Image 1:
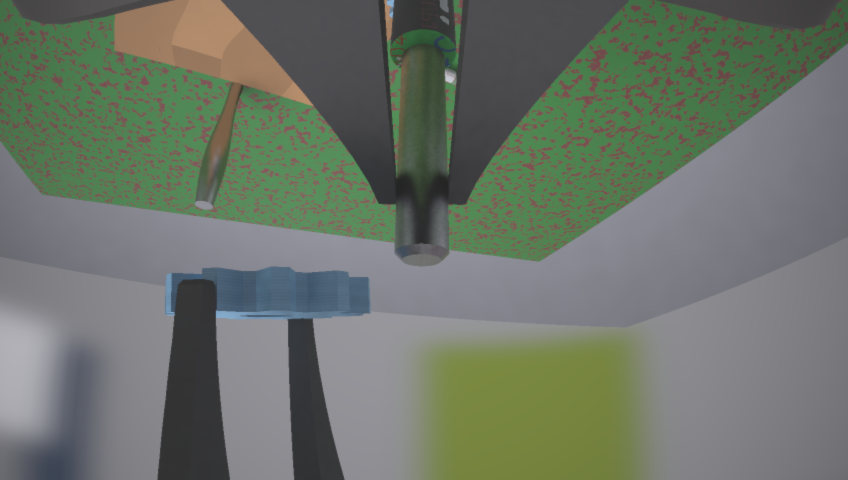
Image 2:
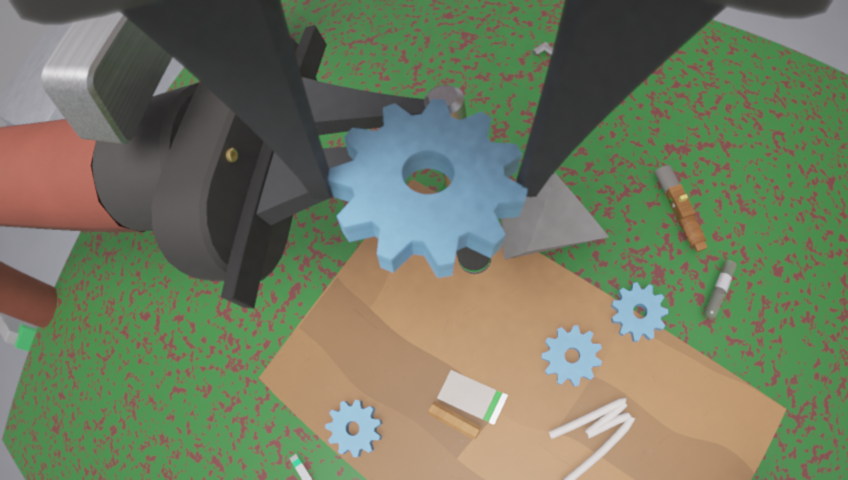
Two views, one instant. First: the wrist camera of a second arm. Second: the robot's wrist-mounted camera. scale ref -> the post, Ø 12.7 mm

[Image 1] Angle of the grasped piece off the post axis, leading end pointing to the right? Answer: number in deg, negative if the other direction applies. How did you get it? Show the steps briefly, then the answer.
Leading end at (266, 281)
10 mm back along its center line: (267, 324)
If it were straight, that would be at (262, 323)
The difference has a component of 3.7 px to the right
At about 4.18 px/mm, that's 3.7 / 4.18 = 0.9 mm
Its back end leans asin(0.9 / 10) = 5° that way, so its leading end points to the left
=> -5
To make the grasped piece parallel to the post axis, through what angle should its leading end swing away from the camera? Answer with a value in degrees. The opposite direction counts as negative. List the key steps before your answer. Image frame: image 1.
Leading end at (266, 281)
10 mm back along its center line: (267, 324)
If it were straight, that would be at (262, 323)
The difference has a component of 1.4 px further from the camera
At about 0.96 px/mm, that's 1.4 / 0.96 = 1.5 mm
Its back end leans asin(1.5 / 10) = 9° that way, so its leading end points nearer to the camera
=> 9
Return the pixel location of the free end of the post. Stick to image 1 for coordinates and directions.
(421, 260)
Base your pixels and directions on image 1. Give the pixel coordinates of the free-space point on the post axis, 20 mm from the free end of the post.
(421, 347)
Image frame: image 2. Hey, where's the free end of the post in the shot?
(443, 95)
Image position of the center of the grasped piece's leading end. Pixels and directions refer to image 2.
(427, 189)
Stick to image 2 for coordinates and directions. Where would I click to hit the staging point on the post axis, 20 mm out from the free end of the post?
(433, 50)
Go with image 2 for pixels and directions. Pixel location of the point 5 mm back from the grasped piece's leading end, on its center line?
(428, 178)
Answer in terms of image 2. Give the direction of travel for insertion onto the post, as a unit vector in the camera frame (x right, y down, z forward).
[0.17, 0.38, 0.91]
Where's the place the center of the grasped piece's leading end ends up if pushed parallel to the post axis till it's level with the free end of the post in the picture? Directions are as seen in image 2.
(431, 199)
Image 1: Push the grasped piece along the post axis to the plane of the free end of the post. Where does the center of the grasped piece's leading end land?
(269, 258)
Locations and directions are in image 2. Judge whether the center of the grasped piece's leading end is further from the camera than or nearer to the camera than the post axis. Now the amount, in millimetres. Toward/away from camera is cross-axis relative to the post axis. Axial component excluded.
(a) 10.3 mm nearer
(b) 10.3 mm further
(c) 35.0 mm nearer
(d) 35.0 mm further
c
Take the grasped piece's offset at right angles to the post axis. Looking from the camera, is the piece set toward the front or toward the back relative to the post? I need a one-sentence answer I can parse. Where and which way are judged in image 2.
It is set toward the front.
